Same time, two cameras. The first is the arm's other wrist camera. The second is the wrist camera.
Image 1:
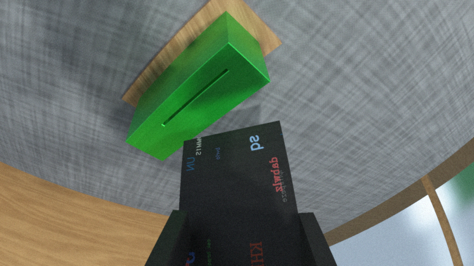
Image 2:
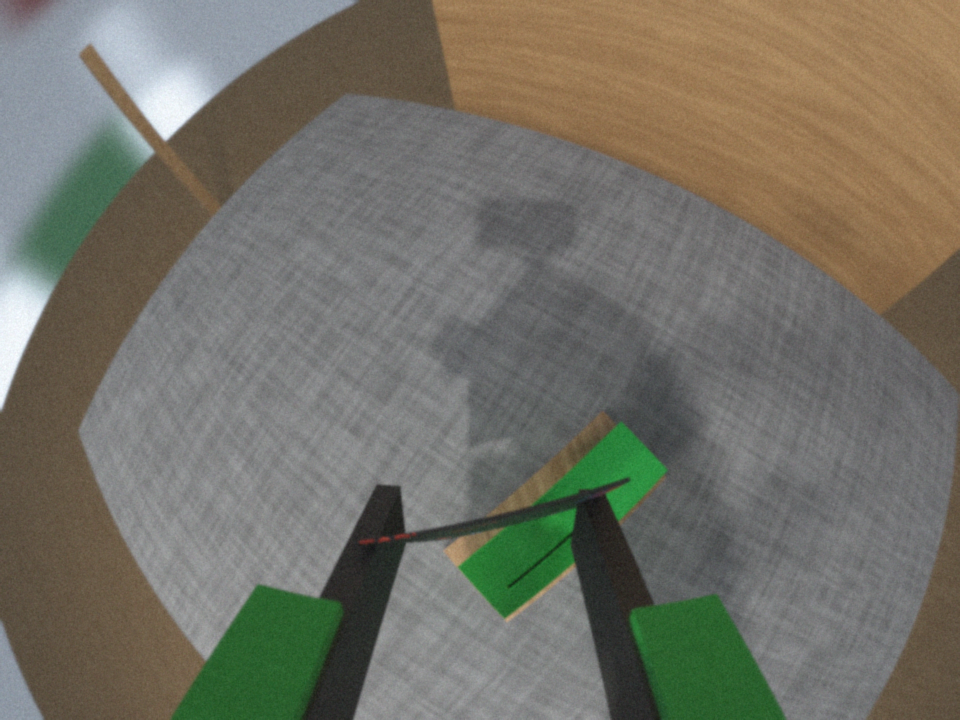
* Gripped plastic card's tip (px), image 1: [229, 131]
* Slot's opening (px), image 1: [191, 100]
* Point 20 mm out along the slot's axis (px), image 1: [188, 126]
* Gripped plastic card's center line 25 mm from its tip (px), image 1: [232, 172]
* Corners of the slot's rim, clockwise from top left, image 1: [162, 124], [225, 69], [227, 71], [165, 125]
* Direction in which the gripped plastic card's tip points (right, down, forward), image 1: [-0.06, -0.79, 0.61]
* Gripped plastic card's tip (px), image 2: [508, 525]
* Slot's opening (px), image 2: [556, 547]
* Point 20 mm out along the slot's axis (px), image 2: [560, 553]
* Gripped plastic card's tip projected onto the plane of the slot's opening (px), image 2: [510, 523]
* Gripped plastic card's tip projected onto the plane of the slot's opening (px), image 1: [228, 112]

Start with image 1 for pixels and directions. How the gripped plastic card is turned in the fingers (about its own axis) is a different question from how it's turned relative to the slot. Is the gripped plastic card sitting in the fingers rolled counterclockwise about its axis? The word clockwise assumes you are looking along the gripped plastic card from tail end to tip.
Yes

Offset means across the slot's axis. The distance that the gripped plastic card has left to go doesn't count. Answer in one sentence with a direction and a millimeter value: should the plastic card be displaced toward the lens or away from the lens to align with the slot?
It should be displaced 8.9 mm toward the lens.

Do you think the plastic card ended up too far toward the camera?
No

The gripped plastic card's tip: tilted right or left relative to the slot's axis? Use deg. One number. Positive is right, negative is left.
0

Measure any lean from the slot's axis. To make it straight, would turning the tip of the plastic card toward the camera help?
No

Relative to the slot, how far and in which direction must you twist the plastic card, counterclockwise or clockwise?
Twist it 27° counterclockwise.

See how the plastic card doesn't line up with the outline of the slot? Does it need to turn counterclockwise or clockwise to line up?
counterclockwise
